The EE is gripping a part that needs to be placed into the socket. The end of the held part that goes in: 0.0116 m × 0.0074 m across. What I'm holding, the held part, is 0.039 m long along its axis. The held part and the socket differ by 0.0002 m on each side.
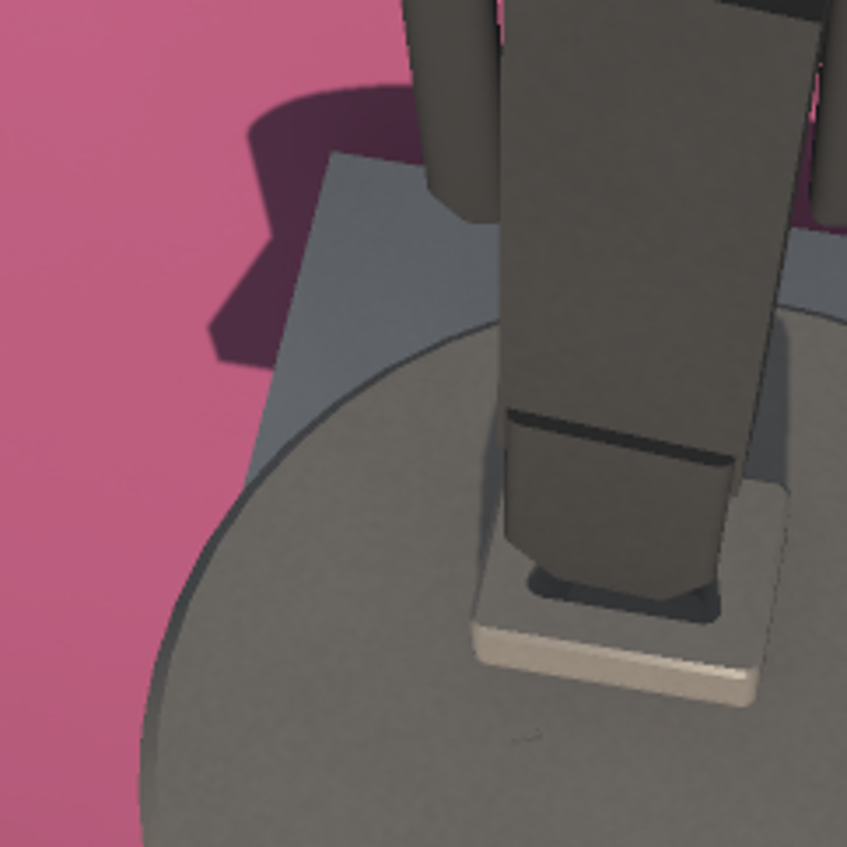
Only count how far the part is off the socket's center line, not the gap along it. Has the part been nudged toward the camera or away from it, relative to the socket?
Toward it
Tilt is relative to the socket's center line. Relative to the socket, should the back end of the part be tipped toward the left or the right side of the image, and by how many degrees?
Toward the left side, 3.4 degrees
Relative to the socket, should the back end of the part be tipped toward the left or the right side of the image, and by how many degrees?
Toward the left side, 3.4 degrees
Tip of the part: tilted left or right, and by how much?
Left by 3.4°
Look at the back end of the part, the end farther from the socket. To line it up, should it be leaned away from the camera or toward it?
Toward it
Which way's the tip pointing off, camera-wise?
Toward the camera.
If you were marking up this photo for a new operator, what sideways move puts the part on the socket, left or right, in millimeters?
Right, 0.9 mm
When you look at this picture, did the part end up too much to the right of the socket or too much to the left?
left
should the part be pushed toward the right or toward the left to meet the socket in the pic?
toward the right
